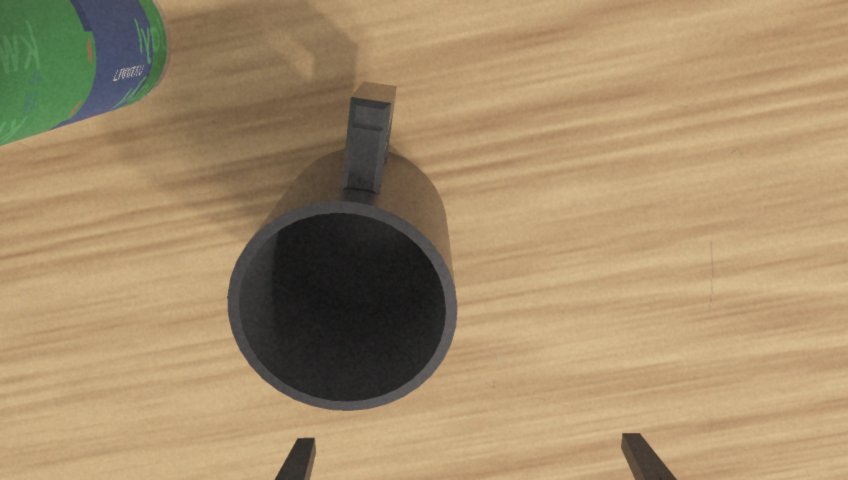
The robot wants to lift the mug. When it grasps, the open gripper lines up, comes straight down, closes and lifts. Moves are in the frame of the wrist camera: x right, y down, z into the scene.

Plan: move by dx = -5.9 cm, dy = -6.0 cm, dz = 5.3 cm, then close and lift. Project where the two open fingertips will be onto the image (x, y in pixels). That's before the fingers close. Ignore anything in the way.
[160, 206] and [390, 203]

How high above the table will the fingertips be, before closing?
5.8 cm

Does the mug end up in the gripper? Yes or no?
No

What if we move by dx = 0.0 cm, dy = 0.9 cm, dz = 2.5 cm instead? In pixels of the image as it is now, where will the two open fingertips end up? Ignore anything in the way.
[330, 448] and [594, 444]

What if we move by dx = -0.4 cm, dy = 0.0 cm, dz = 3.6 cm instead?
[320, 407] and [570, 403]

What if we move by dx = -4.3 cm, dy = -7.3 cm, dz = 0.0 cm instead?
[137, 144] and [443, 139]

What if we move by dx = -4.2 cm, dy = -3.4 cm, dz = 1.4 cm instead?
[163, 300] and [445, 296]

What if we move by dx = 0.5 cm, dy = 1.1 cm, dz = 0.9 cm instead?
[340, 476] and [630, 472]

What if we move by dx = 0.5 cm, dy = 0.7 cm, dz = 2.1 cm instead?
[347, 448] and [618, 444]

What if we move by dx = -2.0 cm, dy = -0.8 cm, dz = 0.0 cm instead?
[232, 413] and [538, 408]
